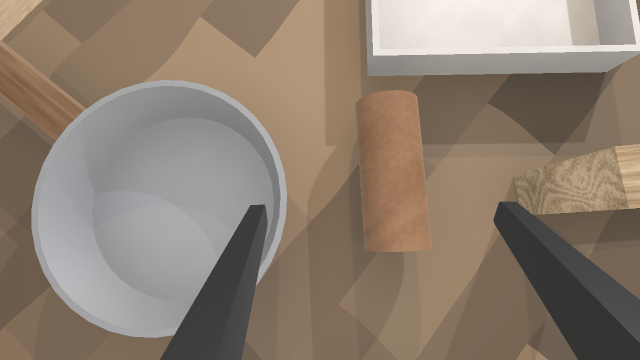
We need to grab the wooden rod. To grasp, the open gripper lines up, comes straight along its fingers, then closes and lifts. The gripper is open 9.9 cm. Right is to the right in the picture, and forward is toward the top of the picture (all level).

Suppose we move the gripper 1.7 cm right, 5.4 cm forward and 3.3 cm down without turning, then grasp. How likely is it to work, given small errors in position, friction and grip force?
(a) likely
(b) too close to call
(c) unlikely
b

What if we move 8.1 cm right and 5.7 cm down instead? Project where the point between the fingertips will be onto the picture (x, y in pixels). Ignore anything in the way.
[498, 216]

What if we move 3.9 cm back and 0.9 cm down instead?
[379, 301]

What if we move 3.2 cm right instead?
[454, 211]

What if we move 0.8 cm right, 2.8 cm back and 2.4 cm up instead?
[416, 289]
